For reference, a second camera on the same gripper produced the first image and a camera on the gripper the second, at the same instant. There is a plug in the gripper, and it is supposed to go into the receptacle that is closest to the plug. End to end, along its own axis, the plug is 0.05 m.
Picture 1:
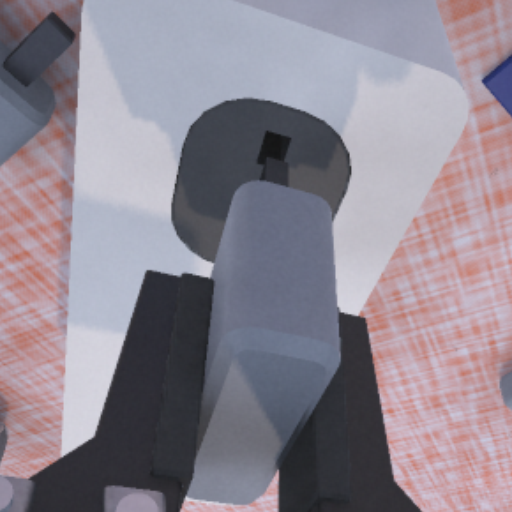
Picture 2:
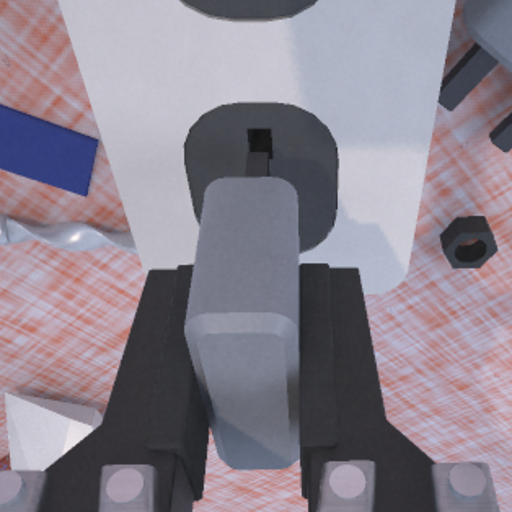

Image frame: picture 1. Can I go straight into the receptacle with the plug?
Yes. It's lined up and straight, so push it straight in.
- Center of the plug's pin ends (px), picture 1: x=257, y=219
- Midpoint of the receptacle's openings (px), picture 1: x=258, y=197
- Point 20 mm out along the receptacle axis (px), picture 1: x=255, y=266
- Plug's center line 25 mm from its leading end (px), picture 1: x=252, y=314
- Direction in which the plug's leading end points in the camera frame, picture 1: [-0.02, -0.79, 0.62]
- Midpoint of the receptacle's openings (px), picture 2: x=263, y=189
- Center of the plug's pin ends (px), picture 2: x=262, y=209
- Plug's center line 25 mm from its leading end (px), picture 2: x=257, y=296
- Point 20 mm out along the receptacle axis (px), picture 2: x=260, y=252
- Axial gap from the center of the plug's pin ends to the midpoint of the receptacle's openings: 6.9 mm
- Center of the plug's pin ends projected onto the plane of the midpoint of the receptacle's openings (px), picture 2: x=263, y=188
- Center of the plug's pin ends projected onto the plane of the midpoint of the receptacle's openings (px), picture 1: x=258, y=197
